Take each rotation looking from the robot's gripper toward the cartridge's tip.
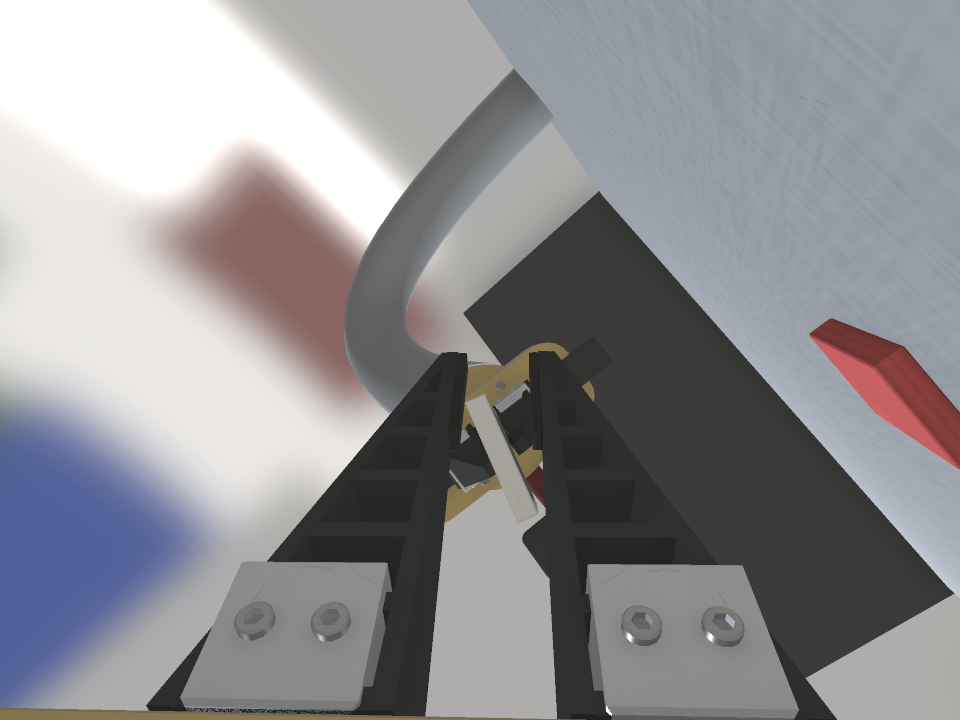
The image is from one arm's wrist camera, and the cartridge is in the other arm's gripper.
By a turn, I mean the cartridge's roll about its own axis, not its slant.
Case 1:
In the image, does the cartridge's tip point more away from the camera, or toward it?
Toward

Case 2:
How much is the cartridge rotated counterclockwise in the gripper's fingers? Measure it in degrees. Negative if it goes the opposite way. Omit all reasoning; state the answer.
+13
